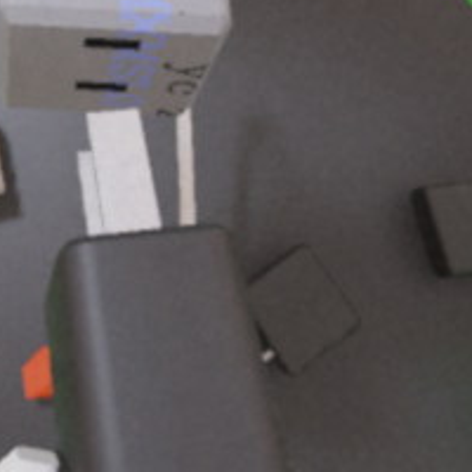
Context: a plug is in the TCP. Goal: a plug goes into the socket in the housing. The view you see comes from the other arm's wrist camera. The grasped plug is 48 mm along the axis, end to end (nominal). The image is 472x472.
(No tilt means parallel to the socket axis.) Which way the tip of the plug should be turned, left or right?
It should be turned to the right.
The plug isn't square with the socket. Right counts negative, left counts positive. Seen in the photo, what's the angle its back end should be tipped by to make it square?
8°
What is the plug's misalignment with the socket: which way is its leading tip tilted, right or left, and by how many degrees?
Left, 8 degrees
